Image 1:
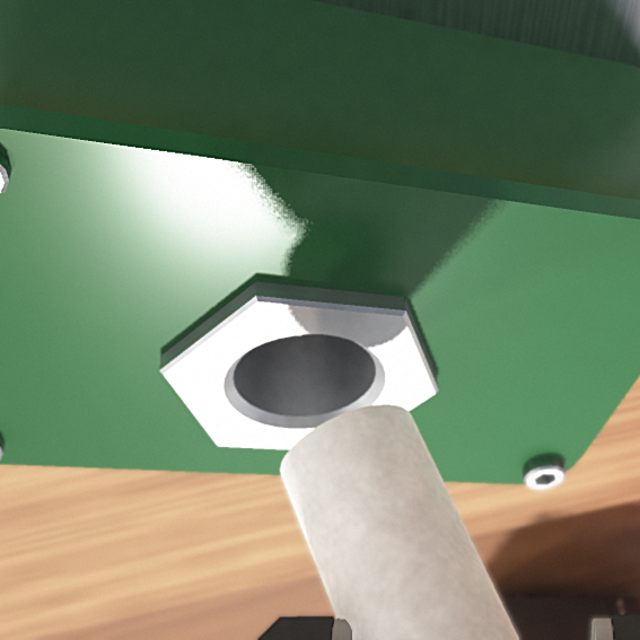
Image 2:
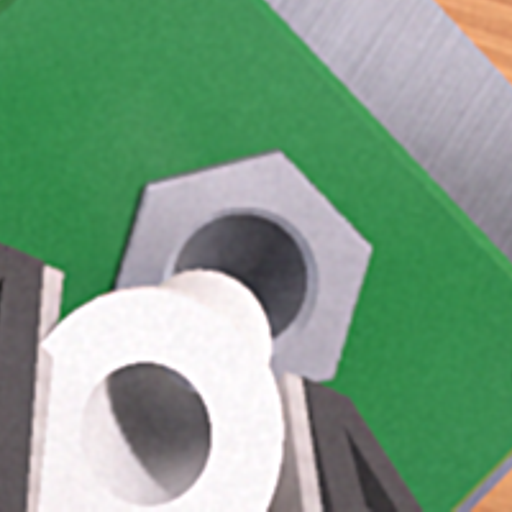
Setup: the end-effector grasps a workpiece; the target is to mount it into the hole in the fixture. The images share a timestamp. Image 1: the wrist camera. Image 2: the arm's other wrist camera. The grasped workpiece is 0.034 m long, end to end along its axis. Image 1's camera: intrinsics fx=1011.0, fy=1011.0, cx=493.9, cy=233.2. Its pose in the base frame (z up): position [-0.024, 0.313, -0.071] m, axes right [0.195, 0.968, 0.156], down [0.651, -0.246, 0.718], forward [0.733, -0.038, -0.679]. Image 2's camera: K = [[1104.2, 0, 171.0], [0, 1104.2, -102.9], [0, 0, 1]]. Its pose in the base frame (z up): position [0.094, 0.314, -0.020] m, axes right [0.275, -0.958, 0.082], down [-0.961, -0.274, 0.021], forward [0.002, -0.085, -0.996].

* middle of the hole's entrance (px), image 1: [305, 384]
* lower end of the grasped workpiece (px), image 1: [347, 446]
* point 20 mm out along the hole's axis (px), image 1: [312, 569]
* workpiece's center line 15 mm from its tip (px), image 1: [412, 593]
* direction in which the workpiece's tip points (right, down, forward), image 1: [-0.44, -0.73, 0.53]
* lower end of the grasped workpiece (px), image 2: [201, 342]
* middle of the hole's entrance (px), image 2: [241, 284]
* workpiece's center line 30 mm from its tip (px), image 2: [154, 418]
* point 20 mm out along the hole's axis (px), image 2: [275, 371]
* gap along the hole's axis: 10.3 mm
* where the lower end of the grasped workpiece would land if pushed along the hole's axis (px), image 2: [190, 300]
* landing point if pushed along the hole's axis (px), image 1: [342, 357]
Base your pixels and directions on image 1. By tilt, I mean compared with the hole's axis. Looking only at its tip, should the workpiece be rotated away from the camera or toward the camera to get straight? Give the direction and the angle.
Away from the camera, 5.2°
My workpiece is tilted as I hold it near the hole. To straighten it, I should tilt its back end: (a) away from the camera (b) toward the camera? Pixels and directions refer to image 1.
b
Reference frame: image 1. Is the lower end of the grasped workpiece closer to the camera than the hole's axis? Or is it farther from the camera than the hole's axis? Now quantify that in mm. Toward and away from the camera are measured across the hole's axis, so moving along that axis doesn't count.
closer, 4.1 mm
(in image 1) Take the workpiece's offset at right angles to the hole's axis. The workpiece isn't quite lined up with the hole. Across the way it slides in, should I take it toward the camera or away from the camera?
away
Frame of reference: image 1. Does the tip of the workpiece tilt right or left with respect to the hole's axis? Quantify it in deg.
left, 17.8°
